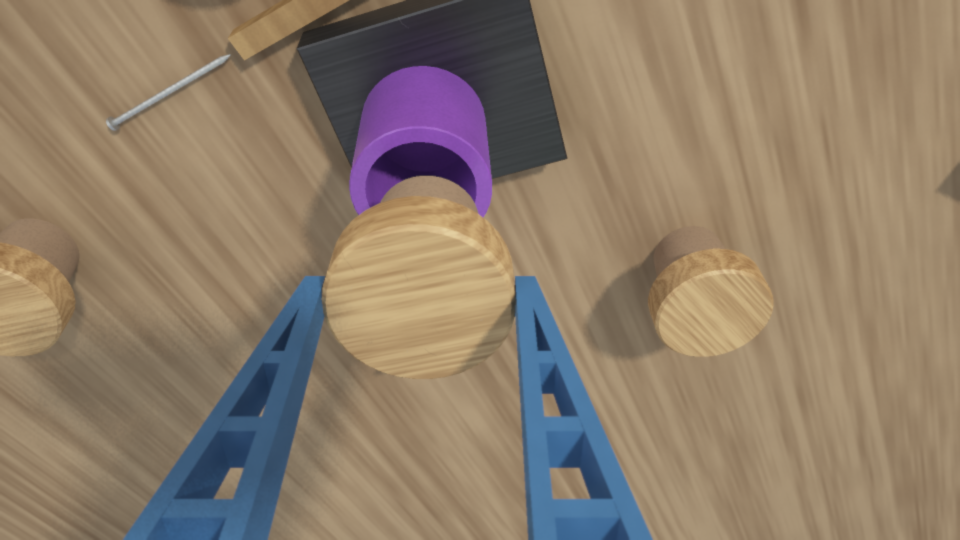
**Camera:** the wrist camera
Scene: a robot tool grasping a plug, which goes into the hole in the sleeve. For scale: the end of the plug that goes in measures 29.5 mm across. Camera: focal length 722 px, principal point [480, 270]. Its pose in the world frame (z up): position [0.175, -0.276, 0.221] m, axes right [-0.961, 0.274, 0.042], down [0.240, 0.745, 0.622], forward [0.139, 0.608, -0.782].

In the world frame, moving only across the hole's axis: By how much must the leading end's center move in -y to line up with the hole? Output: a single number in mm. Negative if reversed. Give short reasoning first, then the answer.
Move right ≈ -2.1 mm, along [-0.94, 0.35, 0.00]
Move away from the camera ≈ 1.3 mm, along [0.35, 0.94, 0.00]
y: -2.1 × 0.35 + 1.3 × 0.94 = 0.5 mm
Answer: -0.5
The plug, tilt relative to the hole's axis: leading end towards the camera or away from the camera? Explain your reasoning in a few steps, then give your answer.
If it were straight, the plug would be seen about 35° from end-on
It's seen about 31° from end-on
Its tail end leans 35 - 31 = 4° towards the camera, so its leading end points away from the camera
Answer: Away
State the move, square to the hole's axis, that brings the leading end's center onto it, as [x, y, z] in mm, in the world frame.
[2.4, 0.5, 0.0]
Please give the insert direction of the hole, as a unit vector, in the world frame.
[0.00, 0.00, -1.00]
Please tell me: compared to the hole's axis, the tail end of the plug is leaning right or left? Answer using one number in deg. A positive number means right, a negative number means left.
-2
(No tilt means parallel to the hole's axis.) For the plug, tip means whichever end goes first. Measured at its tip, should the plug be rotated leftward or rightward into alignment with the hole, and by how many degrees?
Leftward, 2°
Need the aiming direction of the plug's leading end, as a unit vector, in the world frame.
[-0.01, 0.08, -1.00]
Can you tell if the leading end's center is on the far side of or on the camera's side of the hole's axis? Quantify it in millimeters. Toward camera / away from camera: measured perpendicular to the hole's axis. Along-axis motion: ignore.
1.3 mm to the camera's side
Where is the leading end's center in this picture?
[428, 221]
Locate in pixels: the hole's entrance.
[421, 191]
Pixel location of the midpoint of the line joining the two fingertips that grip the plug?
[420, 287]
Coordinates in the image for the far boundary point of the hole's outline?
[419, 236]
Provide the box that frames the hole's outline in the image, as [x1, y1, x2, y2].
[365, 142, 476, 236]
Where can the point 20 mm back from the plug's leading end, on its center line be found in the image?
[423, 265]
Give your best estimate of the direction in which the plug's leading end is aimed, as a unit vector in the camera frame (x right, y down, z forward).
[-0.01, -0.56, 0.83]
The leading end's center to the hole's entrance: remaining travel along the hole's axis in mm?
16.2 mm
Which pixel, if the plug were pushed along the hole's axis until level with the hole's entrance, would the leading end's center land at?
[428, 187]
